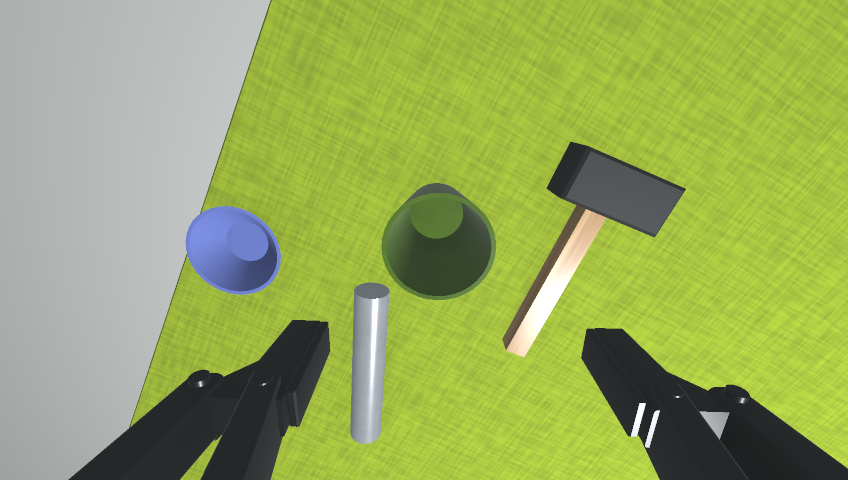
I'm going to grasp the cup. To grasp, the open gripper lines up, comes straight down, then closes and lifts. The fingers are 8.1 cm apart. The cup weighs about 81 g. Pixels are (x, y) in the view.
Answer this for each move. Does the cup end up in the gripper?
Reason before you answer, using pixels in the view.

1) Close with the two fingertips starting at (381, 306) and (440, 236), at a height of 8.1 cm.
Way in: clear.
The fingers overlap it by 2.3 cm from their tips.
Width at the pads: 0.6 cm
Once gripped, the pads press on it about 5° from head-on.
Weight: about 81 g
Center of mass: (437, 227), 3.9 cm horizontally from the middle of where it's gripped
The pads can hold that.
Answer: Yes.
